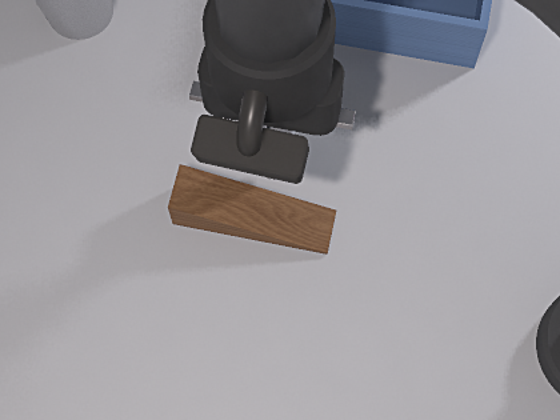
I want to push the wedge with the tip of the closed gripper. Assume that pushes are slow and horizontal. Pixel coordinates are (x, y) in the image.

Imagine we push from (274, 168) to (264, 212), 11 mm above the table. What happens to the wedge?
It slides, and turns clockwise by about 25° (seen from above).
